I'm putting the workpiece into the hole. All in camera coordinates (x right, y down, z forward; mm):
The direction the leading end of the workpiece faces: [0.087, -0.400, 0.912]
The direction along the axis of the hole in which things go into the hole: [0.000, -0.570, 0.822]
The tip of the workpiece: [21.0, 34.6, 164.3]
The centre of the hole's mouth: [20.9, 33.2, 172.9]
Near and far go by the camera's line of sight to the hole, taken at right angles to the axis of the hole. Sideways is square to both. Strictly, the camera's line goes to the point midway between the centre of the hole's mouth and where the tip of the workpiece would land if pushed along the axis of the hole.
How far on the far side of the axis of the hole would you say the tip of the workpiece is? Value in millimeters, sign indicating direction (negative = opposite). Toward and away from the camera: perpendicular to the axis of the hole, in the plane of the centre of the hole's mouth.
-4
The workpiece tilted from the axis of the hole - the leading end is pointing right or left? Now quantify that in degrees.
3° right
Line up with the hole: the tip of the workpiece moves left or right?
left
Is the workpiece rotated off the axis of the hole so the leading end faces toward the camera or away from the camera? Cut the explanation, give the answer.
away
